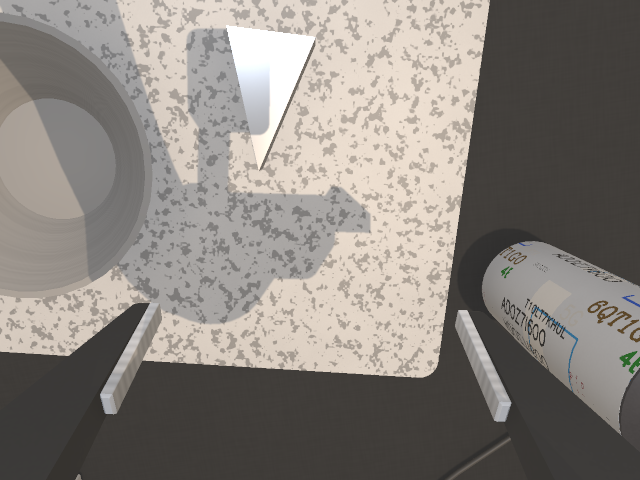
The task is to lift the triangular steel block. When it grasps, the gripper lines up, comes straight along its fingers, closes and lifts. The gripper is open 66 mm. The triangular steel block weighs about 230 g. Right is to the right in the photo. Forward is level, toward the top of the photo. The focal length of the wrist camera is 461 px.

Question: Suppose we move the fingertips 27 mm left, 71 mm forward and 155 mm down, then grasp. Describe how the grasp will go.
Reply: It's held firmly, and lifts cleanly.

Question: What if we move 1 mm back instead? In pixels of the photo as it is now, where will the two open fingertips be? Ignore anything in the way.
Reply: [162, 313] and [455, 320]

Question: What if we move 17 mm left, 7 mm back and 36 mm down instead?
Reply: [143, 288] and [362, 294]

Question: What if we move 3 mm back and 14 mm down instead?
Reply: [180, 300] and [438, 306]
